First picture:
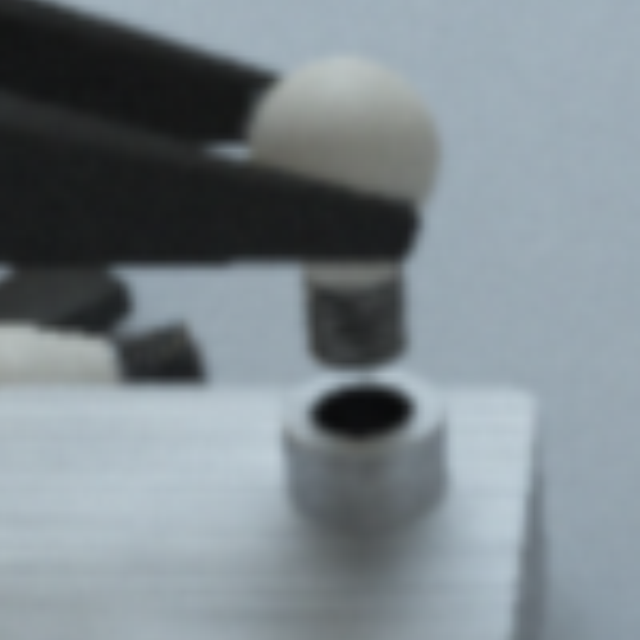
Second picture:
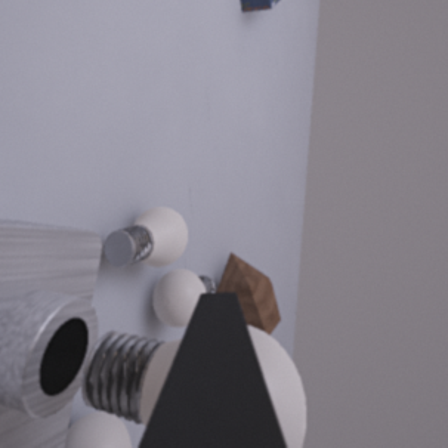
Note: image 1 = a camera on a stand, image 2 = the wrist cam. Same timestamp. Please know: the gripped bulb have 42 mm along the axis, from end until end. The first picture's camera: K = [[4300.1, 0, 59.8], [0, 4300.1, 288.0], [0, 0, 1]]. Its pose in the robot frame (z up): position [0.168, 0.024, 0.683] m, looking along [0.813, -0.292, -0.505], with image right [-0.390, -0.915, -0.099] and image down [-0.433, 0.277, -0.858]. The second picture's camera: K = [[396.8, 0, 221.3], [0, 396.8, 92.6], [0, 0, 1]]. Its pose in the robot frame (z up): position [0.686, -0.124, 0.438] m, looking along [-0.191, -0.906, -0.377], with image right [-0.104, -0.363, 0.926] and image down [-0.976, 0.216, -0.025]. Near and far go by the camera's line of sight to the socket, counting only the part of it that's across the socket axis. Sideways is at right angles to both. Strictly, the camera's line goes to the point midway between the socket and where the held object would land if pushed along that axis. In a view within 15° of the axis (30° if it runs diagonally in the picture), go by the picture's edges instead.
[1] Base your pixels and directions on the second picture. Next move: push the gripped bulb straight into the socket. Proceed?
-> Yes. It's lined up and straight, so guide it straight in.
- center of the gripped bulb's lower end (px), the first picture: [358, 350]
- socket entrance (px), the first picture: [362, 410]
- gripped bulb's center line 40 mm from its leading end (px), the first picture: [339, 85]
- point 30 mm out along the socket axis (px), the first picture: [347, 218]
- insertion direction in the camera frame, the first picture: [0.10, 0.86, 0.50]
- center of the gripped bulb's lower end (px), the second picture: [102, 366]
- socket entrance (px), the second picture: [65, 355]
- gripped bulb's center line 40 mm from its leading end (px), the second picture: [291, 419]
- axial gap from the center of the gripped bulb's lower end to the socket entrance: 10 mm
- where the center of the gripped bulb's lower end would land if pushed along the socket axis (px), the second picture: [66, 356]
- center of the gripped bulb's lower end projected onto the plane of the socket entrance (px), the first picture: [363, 411]
